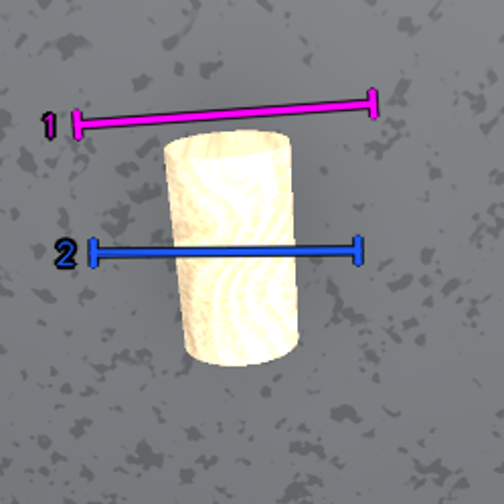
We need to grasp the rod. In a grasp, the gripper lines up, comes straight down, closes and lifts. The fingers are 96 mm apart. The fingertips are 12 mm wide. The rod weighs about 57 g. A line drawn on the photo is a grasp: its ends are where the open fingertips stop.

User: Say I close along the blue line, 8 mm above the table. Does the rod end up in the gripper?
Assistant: Yes.
